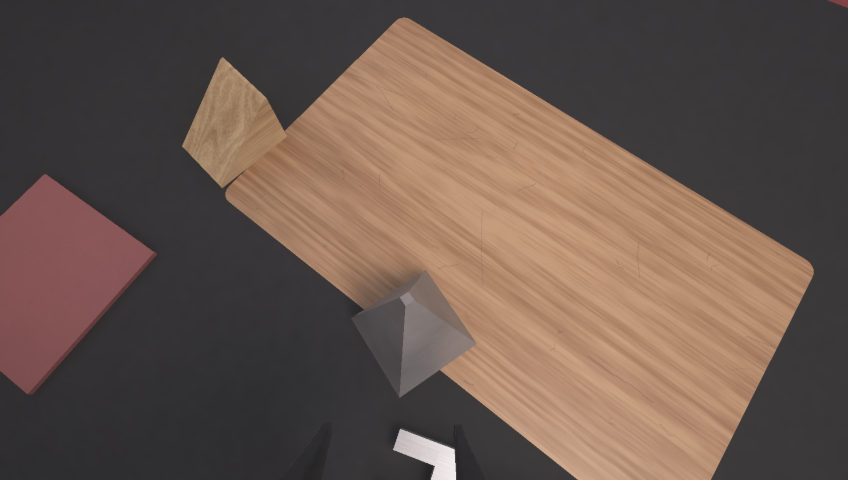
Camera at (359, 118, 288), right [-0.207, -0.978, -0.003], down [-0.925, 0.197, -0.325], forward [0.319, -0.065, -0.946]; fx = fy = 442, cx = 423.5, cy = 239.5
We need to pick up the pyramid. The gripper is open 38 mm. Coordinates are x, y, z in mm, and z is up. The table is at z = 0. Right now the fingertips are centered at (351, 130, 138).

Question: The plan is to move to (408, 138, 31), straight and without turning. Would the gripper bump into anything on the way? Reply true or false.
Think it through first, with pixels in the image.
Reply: Path of the gripper's tip: (392, 429) to (373, 312)
Height above the table: 138 mm to 31 mm
After 80 mm, a finger hits the pyramid at (417, 334).
Answer: true
